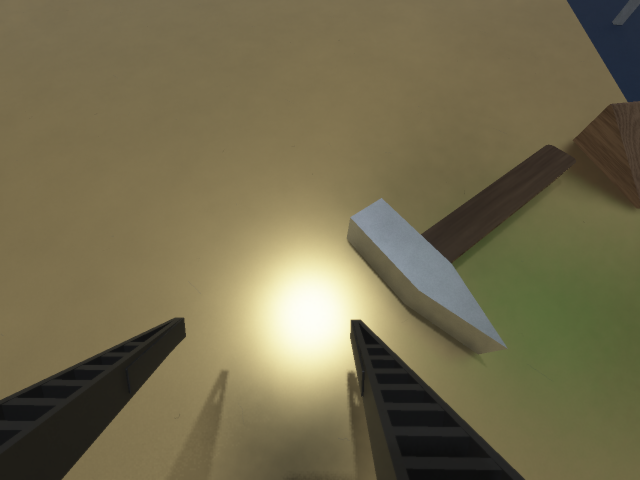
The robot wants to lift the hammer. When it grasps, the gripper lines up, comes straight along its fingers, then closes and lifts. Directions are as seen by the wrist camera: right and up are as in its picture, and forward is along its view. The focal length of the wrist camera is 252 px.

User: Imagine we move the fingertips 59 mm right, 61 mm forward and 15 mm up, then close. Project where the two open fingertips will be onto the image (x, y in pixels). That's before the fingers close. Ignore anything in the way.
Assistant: (333, 268) and (433, 269)

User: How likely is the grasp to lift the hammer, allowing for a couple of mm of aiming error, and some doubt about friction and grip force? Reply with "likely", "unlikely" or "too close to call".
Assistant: unlikely

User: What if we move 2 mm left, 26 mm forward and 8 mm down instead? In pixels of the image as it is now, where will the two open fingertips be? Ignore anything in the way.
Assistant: (208, 326) and (338, 327)

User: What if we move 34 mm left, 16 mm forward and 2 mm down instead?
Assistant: (126, 319) and (267, 321)

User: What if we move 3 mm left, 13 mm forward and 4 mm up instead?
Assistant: (193, 307) and (338, 308)

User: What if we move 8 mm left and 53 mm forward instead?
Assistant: (219, 296) and (325, 296)
